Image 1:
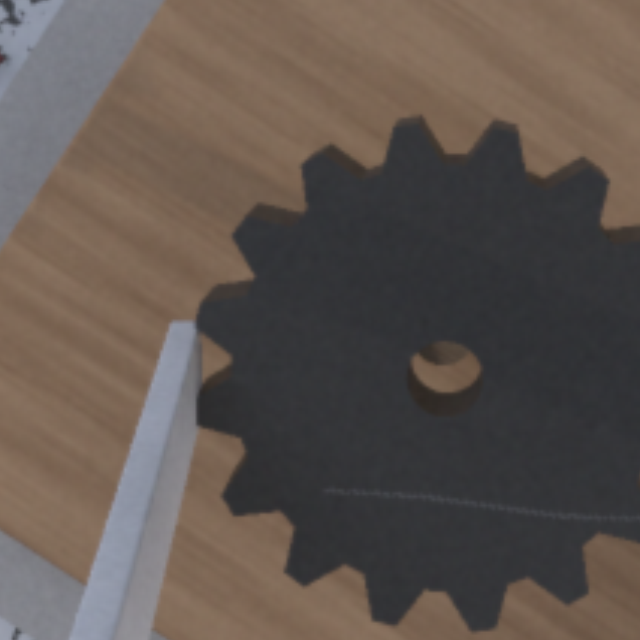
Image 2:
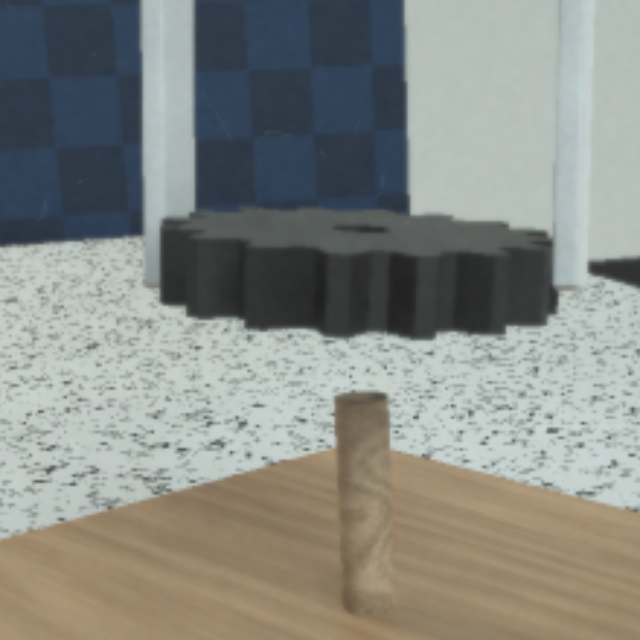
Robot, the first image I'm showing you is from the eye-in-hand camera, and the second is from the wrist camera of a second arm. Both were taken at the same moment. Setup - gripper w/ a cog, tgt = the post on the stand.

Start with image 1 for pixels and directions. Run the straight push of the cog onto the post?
Not yet. Swing the cog's tail end 4.2° right, pivoting on its leading end. Then push it straight on.
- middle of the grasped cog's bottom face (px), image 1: (447, 356)
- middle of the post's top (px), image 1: (442, 333)
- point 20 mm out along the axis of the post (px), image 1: (452, 373)
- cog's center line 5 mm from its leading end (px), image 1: (445, 368)
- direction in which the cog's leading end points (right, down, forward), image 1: [0.07, -0.04, 1.00]
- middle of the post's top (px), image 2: (361, 397)
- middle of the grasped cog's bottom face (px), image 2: (358, 302)
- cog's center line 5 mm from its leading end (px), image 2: (360, 263)
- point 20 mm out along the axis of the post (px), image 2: (355, 242)
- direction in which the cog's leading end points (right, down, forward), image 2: [-0.04, 0.96, 0.29]
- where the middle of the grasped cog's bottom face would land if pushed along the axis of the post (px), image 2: (362, 397)
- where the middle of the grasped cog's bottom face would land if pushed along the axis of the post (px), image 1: (441, 333)

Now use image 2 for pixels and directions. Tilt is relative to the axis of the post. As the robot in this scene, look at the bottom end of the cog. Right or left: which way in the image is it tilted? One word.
left

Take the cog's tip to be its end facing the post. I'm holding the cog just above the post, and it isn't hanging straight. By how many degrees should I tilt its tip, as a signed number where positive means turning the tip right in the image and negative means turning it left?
4.4°

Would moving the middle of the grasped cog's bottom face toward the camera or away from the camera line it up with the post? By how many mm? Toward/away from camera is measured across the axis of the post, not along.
0 mm

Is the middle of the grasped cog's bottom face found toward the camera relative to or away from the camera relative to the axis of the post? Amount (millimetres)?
0 mm
